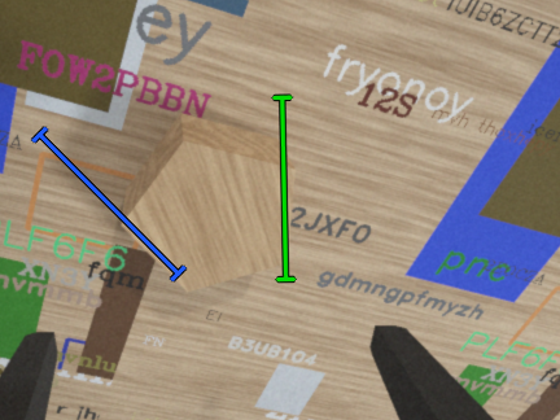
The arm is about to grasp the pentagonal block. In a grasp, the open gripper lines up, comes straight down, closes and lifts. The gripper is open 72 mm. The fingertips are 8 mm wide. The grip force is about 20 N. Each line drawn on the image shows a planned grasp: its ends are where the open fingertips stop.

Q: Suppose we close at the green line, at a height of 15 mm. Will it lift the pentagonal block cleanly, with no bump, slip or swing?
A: Yes
